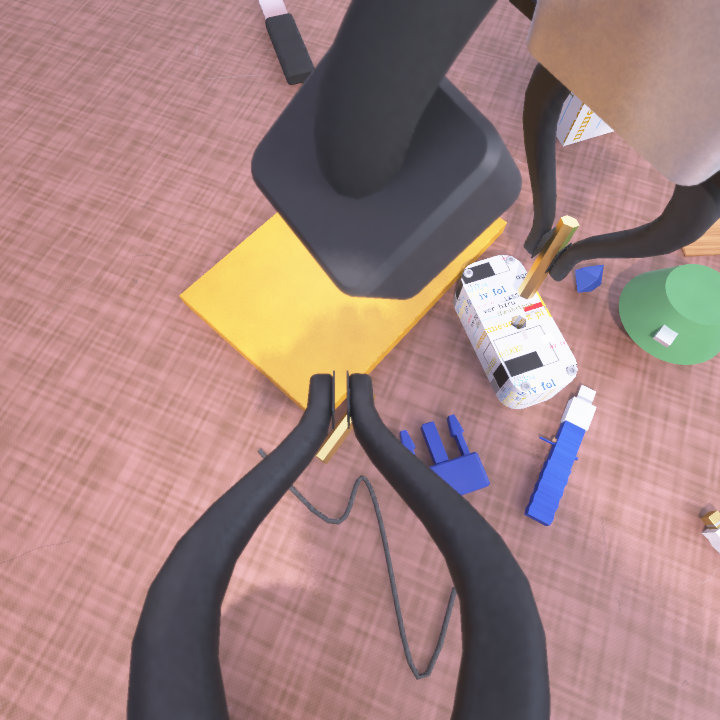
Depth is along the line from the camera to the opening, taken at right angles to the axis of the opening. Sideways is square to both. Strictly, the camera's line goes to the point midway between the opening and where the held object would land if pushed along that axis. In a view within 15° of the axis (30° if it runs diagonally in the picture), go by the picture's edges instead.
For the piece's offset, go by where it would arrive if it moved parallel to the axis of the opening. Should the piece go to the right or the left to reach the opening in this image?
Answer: The right
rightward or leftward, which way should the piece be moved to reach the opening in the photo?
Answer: rightward
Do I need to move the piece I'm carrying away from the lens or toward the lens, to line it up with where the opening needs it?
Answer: I need to move it toward the lens.
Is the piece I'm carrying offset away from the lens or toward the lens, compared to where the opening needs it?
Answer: It's offset away from the lens.
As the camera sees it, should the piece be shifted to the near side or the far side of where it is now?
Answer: the near side
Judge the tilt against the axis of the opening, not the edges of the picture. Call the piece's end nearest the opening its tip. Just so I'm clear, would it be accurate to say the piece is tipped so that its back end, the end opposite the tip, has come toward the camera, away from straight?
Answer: No
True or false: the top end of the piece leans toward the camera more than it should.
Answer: False
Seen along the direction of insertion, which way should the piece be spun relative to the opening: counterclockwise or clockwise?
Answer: It should be spun clockwise.
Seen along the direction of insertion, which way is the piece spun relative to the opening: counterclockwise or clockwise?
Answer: It's spun counterclockwise.
